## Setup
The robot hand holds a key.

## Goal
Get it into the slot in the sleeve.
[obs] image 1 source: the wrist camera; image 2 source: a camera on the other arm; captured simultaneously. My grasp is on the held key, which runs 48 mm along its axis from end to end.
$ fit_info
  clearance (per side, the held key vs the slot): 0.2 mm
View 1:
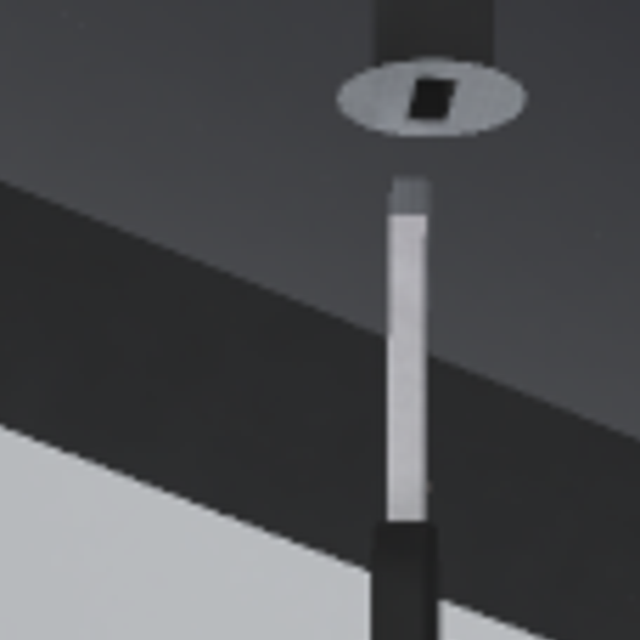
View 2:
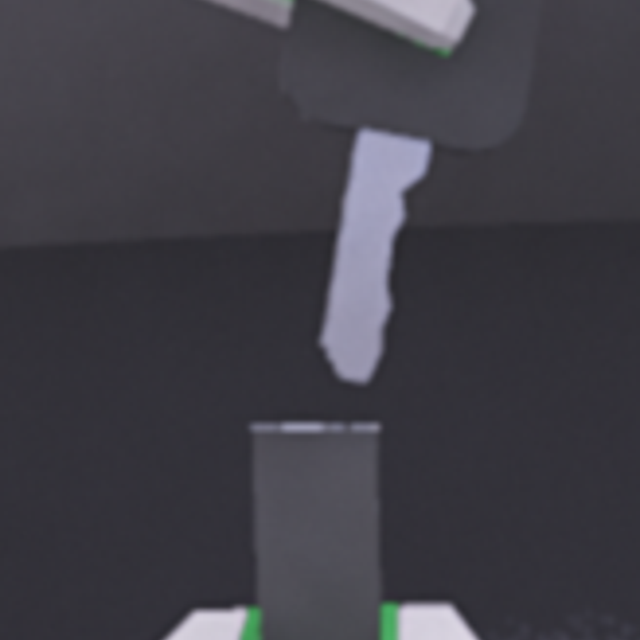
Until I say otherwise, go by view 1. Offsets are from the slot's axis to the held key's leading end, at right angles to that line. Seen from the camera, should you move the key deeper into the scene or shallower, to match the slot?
Shallower
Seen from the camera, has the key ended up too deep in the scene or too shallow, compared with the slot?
Too deep
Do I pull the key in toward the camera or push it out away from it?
Pull it in toward the camera, 4 mm.
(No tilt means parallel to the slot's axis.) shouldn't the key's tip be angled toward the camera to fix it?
no
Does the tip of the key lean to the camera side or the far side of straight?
It leans to the camera side, by 11°.
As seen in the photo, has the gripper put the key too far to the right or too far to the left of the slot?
It has put it too far to the left.
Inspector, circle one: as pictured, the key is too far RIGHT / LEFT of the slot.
Left
